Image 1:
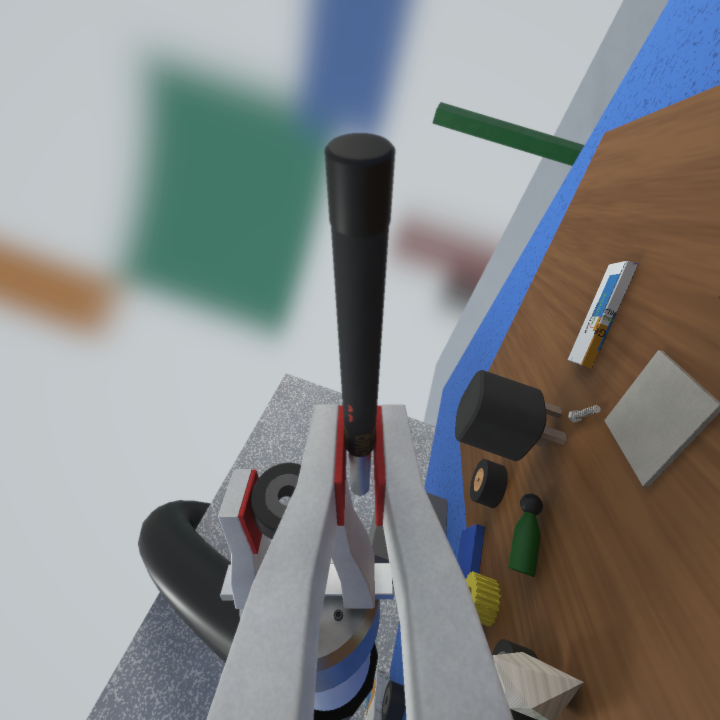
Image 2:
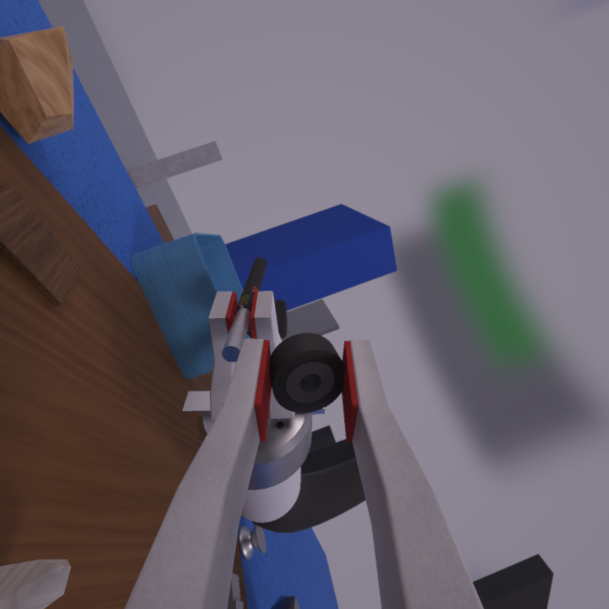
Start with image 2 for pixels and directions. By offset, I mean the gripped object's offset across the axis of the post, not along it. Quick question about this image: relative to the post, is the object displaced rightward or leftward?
It's displaced rightward.
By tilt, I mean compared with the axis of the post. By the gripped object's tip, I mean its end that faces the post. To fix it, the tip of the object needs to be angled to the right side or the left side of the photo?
It needs to be angled to the right side.
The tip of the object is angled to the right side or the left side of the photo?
It is angled to the left side.
